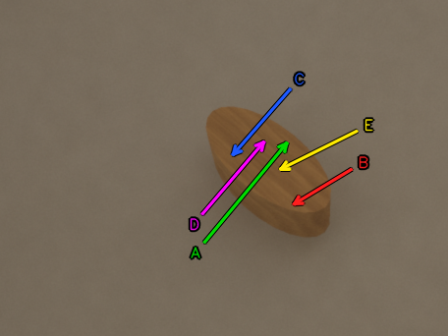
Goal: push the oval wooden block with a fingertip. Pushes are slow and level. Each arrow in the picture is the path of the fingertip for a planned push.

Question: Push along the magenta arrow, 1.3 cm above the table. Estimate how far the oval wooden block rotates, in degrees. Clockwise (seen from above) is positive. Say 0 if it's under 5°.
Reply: 40
